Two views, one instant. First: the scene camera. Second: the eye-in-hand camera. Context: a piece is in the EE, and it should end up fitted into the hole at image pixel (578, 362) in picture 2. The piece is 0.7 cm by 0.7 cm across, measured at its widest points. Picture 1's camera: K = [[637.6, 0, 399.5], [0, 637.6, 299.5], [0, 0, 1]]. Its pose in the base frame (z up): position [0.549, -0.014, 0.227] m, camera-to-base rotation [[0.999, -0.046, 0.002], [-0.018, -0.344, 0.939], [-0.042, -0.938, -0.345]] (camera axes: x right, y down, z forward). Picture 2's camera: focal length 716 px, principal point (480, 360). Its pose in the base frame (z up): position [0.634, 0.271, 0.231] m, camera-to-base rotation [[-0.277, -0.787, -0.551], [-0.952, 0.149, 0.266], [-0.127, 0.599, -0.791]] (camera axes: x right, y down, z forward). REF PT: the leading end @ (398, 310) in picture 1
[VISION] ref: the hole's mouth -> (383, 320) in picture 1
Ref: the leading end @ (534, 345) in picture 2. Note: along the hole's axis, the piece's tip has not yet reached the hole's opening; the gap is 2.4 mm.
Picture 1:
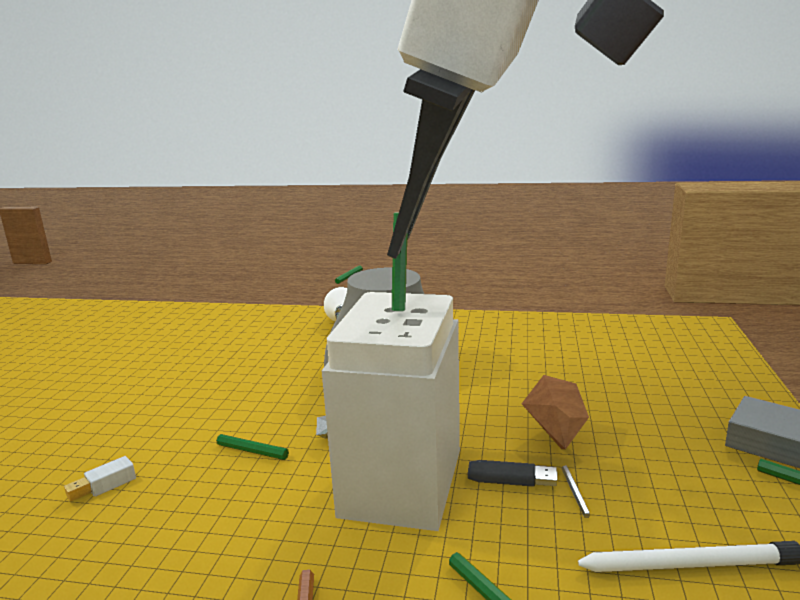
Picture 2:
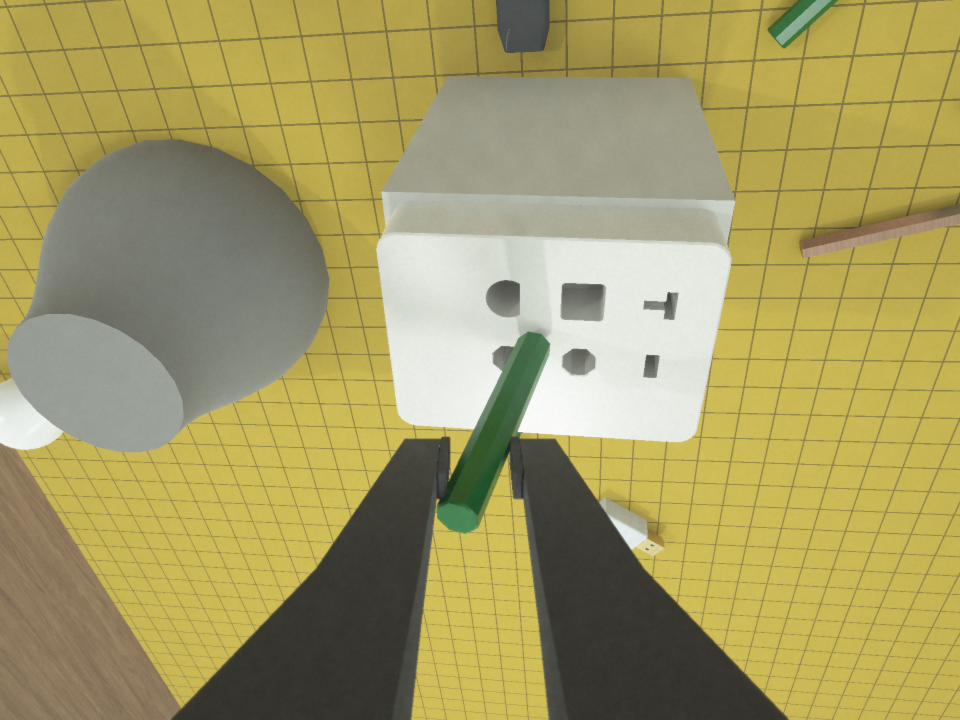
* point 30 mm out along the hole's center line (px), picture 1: (380, 265)
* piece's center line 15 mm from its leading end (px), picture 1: (399, 282)
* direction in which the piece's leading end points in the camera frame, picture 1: [-0.02, 0.98, 0.18]
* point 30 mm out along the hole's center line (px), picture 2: (575, 458)
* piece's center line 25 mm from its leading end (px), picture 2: (501, 417)
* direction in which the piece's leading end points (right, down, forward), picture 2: [0.30, -0.56, 0.77]
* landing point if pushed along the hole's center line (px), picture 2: (535, 338)
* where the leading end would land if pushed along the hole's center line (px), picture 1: (398, 314)

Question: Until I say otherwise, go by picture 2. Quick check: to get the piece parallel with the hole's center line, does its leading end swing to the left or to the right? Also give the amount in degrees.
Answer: left, 10°

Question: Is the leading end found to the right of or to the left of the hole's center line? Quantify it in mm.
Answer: left, 9.9 mm

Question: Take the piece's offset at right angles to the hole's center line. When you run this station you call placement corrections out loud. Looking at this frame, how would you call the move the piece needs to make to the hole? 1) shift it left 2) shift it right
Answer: 2

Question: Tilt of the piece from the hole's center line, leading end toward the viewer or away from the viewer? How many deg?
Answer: away, 1°

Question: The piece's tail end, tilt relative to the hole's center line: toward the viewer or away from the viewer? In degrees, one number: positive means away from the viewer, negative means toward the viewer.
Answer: -1

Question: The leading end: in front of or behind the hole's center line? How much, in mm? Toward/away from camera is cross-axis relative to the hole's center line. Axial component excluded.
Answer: in front, 5.6 mm

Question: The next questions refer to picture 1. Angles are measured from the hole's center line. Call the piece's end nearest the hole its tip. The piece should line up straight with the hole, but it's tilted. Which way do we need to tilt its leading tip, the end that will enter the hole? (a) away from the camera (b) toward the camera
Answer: a

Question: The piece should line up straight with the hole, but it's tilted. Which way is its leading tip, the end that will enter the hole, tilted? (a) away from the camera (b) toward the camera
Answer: b

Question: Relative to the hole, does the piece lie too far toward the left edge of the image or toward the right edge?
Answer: It lies too far toward the right edge.

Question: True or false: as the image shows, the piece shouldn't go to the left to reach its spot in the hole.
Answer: False
